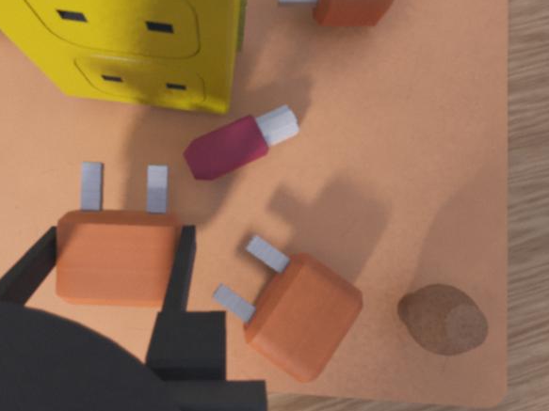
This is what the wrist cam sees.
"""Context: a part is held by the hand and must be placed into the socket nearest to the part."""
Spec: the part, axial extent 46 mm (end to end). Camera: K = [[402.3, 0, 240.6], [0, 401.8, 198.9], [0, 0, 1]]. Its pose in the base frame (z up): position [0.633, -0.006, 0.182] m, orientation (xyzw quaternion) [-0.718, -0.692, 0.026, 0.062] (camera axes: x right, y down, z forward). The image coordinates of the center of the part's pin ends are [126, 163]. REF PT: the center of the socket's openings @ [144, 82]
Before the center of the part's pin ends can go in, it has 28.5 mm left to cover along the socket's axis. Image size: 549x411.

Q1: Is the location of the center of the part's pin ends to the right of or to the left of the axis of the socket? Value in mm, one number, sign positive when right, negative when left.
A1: -2

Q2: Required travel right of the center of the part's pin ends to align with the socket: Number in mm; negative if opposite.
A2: 2

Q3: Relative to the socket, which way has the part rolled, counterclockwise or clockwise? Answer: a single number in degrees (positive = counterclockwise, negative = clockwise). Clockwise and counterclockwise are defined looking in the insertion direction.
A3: 1

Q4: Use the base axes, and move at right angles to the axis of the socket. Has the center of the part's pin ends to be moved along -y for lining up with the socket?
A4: No

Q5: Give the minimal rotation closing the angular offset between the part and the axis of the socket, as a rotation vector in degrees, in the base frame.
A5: [-1, -10, -4]

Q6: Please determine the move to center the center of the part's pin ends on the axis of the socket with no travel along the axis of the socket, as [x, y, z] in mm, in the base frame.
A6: [0.3, 2.3, 0.9]

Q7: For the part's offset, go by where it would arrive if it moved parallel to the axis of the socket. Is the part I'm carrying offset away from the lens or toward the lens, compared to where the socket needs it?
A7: It's offset away from the lens.

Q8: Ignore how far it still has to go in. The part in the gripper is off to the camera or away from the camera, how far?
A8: Away from the camera, 1 mm.

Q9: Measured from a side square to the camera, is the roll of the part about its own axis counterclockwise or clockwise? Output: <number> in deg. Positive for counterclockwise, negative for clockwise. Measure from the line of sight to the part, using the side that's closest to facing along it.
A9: 15

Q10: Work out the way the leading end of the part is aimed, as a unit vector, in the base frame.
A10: [-0.98, 0.07, 0.17]

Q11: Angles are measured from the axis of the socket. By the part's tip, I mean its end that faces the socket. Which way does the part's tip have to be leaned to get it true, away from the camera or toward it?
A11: Away

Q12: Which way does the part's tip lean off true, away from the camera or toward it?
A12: Toward

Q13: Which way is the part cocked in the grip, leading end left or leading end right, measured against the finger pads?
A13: Right

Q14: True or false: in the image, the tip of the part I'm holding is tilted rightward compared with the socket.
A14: False

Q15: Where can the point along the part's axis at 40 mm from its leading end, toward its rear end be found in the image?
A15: [122, 280]

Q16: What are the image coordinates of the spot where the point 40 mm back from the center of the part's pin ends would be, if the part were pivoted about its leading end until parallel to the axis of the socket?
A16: [108, 283]

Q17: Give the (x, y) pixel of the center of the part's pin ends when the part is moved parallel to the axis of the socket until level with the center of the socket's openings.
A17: [138, 83]
